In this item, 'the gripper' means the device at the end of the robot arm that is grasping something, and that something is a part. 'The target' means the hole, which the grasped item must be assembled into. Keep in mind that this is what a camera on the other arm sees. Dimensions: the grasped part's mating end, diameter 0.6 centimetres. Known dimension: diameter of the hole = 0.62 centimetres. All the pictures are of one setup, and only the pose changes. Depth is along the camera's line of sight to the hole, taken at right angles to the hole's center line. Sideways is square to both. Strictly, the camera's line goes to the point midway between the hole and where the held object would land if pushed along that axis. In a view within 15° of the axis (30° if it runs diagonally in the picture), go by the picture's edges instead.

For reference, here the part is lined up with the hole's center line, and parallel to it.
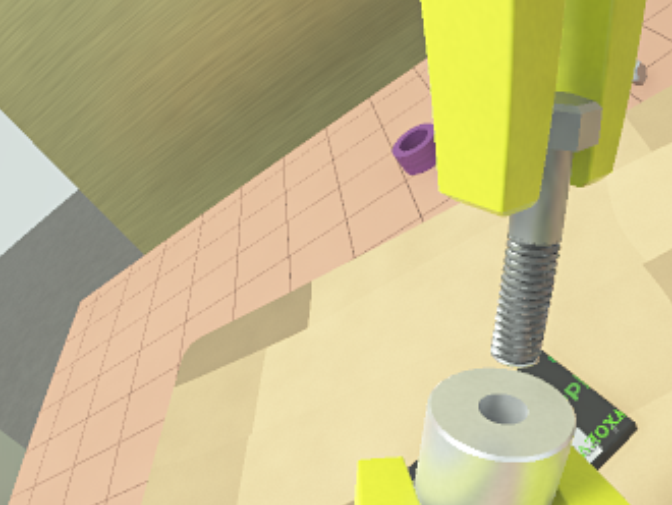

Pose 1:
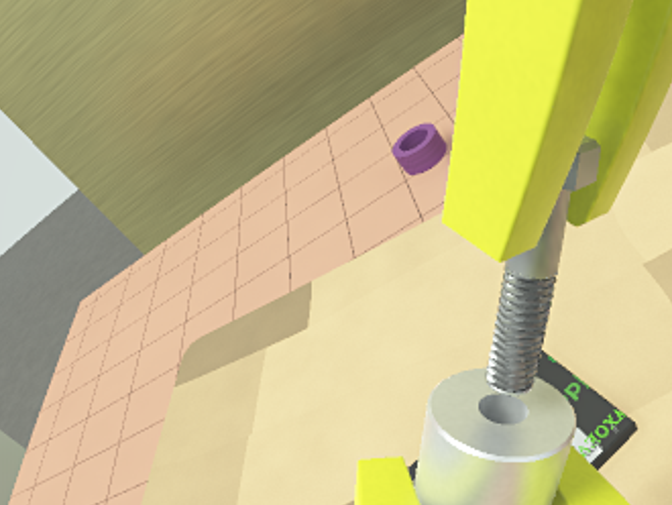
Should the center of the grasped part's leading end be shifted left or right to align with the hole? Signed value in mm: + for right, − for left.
0.0
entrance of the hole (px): (503, 408)
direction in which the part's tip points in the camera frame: [0.02, 0.92, 0.38]

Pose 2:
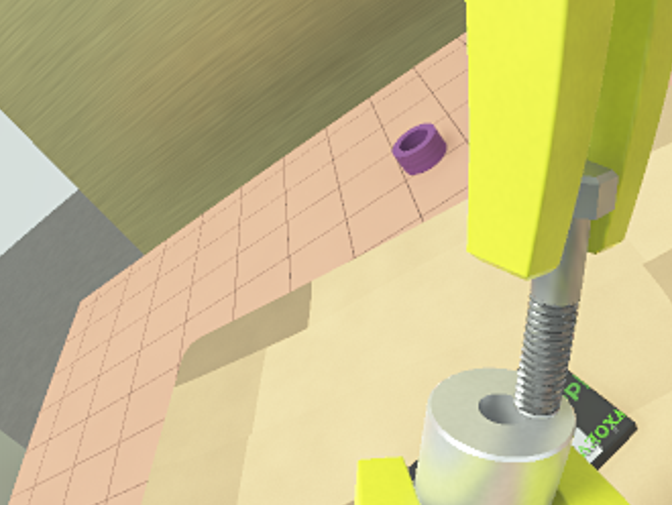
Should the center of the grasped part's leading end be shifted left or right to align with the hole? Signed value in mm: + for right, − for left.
-3.9
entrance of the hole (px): (503, 408)
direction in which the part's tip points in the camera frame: [0.05, 0.94, 0.33]

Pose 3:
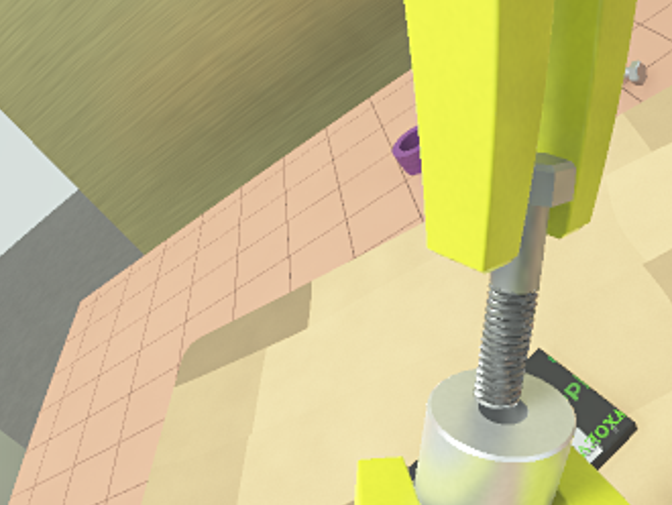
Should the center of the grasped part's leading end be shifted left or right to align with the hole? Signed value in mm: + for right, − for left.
1.2
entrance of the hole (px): (503, 408)
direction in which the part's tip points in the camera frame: [0.01, 0.95, 0.30]

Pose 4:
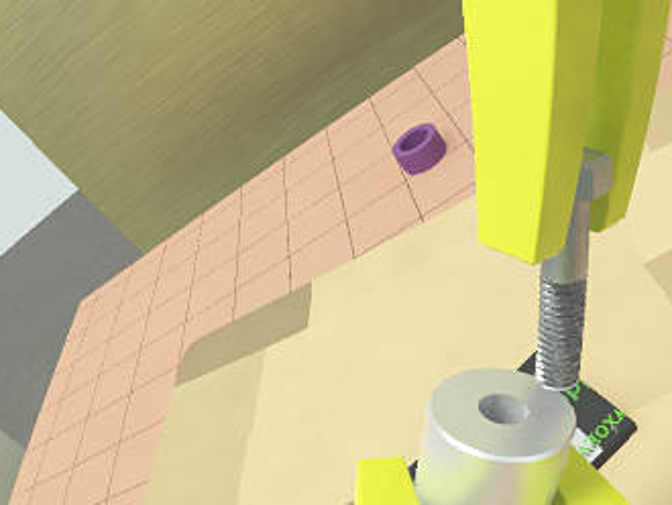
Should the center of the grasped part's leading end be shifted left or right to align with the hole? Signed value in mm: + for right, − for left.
-5.8
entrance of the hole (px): (503, 408)
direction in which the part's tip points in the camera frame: [0.15, 0.94, 0.31]
